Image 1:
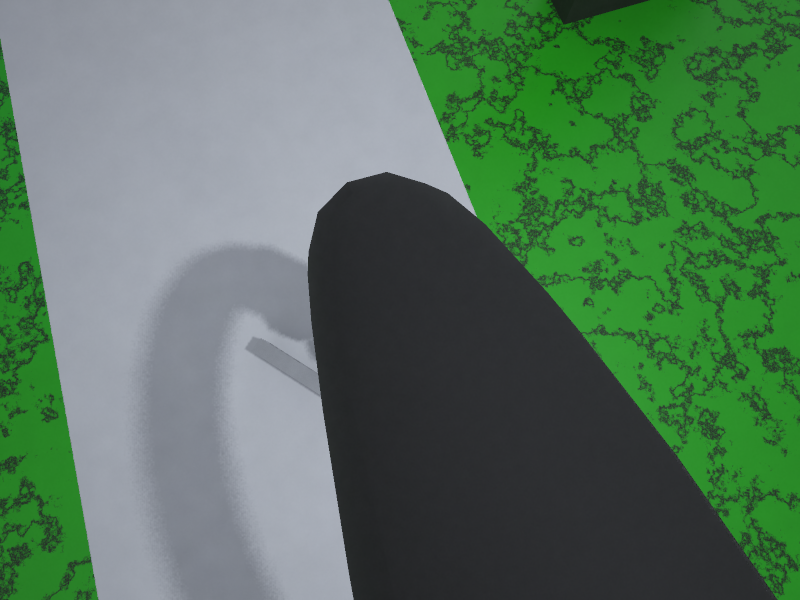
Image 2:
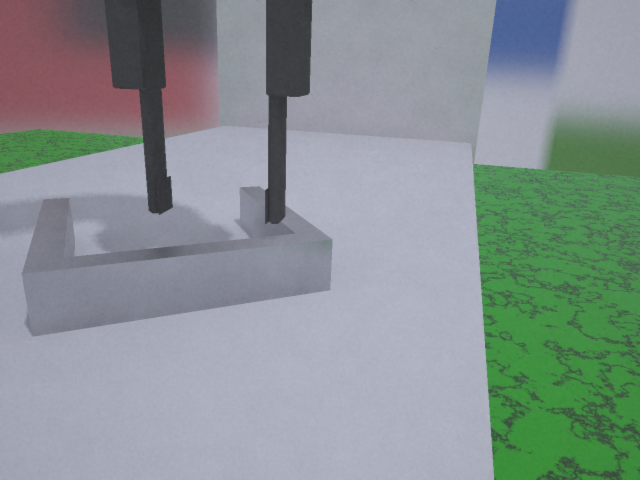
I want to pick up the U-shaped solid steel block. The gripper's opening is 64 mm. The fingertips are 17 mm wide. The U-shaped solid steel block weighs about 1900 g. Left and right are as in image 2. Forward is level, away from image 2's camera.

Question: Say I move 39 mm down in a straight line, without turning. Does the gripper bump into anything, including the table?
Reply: Yes
